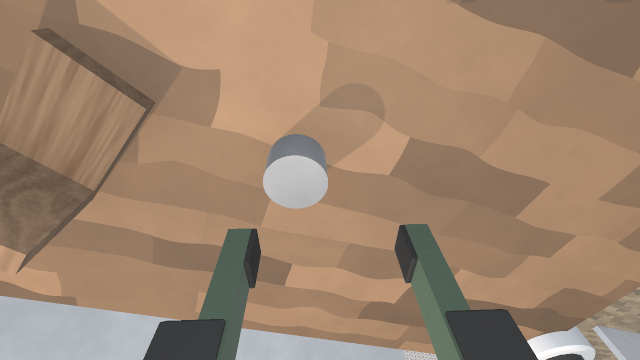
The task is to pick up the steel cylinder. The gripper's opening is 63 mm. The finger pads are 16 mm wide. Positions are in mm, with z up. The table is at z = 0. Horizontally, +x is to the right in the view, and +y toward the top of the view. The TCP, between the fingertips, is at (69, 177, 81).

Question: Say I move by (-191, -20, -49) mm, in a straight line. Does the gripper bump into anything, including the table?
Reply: Yes.

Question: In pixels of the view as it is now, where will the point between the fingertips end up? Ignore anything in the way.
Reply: (18, 210)

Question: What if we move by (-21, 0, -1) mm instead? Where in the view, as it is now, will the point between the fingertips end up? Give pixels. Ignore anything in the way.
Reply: (283, 237)

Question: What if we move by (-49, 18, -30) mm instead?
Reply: (228, 171)

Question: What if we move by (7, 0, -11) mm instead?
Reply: (340, 222)
